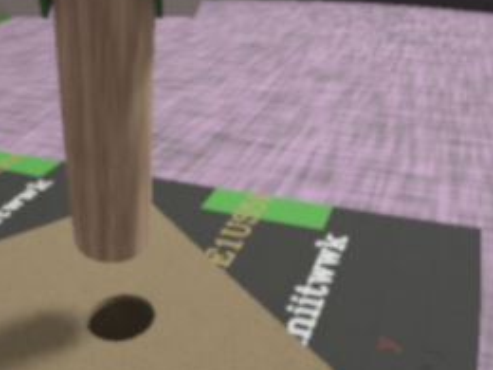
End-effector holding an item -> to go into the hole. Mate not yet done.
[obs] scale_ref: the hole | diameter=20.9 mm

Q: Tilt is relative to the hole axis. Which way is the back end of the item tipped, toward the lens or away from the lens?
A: Toward the lens
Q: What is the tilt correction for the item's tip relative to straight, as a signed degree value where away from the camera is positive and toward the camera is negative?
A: -12°
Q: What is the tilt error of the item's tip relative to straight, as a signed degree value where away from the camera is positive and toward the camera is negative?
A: +12°
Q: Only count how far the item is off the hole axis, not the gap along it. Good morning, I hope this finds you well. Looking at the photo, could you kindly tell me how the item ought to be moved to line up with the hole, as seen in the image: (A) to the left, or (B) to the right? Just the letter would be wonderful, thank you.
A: A
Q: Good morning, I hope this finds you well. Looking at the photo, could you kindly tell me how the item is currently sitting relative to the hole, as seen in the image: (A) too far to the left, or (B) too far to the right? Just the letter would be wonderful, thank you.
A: B
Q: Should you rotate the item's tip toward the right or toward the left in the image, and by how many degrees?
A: Toward the right, 6°
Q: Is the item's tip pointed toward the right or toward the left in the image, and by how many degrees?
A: Toward the left, 6°
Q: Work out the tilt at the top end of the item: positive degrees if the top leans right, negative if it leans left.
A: +6°
